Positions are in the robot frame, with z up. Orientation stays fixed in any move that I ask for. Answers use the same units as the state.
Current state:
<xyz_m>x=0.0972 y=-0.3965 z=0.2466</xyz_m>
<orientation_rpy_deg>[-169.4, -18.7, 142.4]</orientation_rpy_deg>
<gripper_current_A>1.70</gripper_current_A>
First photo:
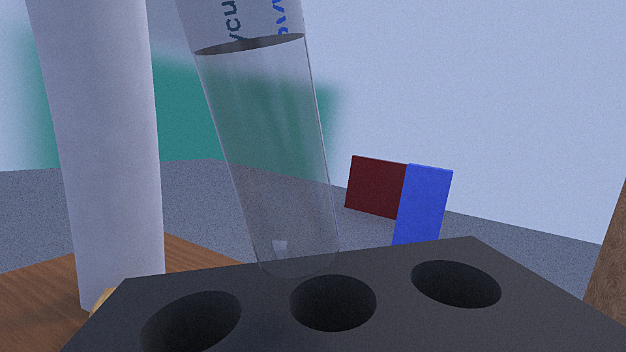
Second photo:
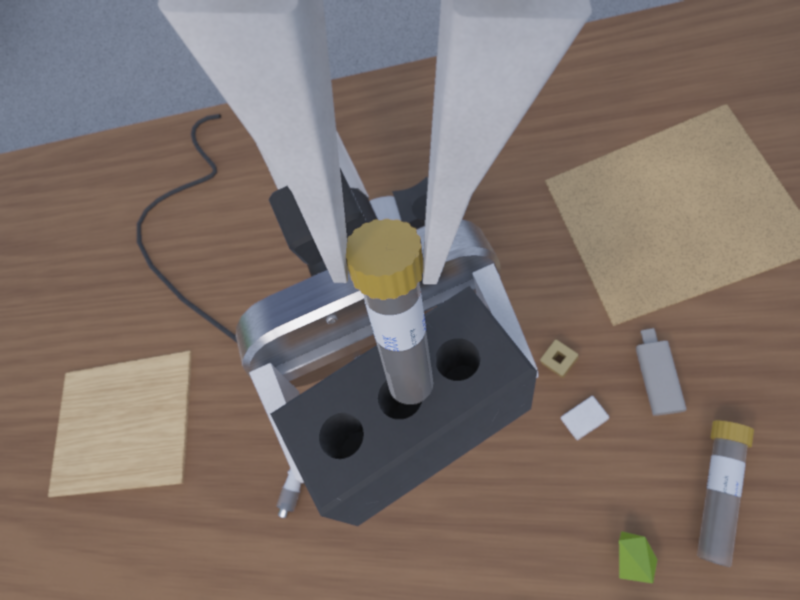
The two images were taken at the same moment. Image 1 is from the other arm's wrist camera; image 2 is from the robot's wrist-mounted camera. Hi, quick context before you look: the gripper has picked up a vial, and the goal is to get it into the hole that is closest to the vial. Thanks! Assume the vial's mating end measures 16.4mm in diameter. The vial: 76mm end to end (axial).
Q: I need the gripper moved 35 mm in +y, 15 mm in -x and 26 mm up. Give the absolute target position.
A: x=0.0822 y=-0.3615 z=0.2726
